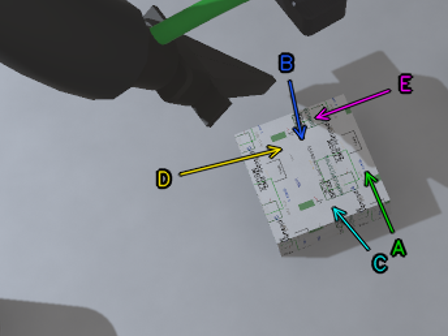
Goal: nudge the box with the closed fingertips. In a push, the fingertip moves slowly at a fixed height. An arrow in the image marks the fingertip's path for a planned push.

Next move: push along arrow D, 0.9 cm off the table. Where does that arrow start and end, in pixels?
From [180, 174] to [279, 149]

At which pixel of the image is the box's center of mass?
[312, 174]

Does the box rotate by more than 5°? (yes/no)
yes
